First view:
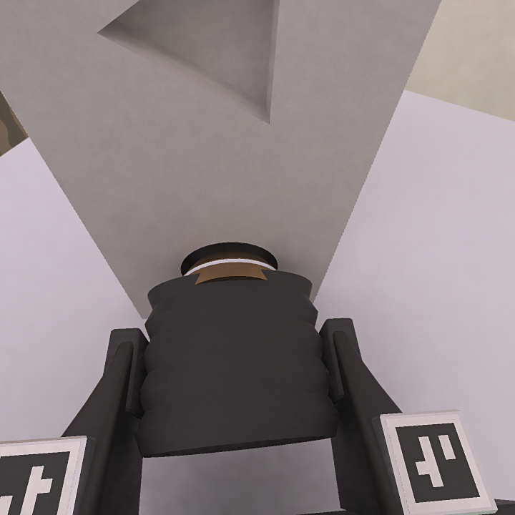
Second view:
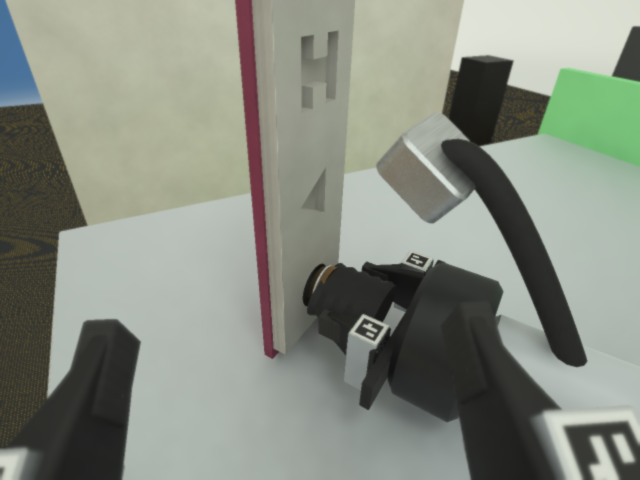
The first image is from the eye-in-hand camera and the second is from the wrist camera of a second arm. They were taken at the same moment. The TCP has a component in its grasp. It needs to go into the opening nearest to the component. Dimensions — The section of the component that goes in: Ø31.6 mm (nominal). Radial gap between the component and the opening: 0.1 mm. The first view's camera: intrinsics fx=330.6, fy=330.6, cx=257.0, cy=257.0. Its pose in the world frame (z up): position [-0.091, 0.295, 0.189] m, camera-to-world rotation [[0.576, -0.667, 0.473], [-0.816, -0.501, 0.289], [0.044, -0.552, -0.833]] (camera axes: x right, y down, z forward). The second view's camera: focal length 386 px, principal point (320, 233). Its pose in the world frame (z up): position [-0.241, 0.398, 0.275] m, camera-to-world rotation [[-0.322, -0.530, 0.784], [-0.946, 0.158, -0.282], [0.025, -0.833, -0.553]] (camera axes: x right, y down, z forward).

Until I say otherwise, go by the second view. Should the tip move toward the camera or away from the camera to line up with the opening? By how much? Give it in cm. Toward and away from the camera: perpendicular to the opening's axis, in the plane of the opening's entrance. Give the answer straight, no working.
Away, 0.1 cm

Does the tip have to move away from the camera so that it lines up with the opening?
Yes

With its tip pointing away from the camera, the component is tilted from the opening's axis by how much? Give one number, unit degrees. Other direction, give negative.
-1

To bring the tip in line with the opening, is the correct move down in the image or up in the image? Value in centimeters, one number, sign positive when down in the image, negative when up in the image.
0.1

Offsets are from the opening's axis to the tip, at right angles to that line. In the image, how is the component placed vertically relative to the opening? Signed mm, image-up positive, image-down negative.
+1 mm
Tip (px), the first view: (230, 273)
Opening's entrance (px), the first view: (229, 270)
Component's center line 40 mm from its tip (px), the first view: (238, 407)
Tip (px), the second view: (318, 284)
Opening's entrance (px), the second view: (315, 285)
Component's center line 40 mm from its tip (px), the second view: (370, 306)
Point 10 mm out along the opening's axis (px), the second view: (327, 290)
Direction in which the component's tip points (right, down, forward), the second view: [-0.86, -0.31, 0.41]
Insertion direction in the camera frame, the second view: [-0.85, -0.31, 0.42]
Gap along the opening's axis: 0.2 cm
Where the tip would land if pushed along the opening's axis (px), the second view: (315, 283)
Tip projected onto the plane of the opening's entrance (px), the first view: (230, 268)
